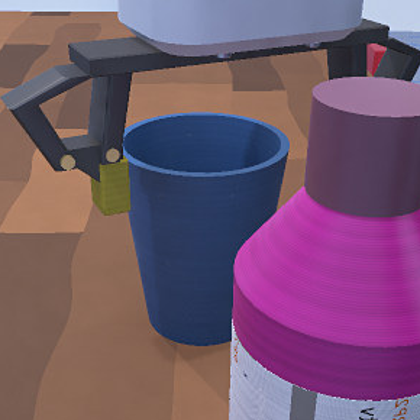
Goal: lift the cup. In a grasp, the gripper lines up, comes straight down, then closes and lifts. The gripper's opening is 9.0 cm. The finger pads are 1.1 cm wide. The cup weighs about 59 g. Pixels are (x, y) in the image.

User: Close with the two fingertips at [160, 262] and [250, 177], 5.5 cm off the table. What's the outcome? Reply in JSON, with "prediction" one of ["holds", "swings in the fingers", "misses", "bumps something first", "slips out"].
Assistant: {"prediction": "holds"}
